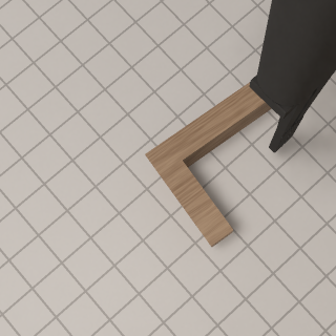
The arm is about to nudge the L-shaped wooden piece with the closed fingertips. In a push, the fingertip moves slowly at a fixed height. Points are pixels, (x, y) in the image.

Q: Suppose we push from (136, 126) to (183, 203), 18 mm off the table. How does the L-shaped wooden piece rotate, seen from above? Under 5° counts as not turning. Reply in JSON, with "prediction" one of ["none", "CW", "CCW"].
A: {"prediction": "CCW"}

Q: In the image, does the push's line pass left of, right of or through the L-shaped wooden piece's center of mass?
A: Left of it

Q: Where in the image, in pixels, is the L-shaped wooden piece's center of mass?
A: (208, 155)

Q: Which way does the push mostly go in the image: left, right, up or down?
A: down
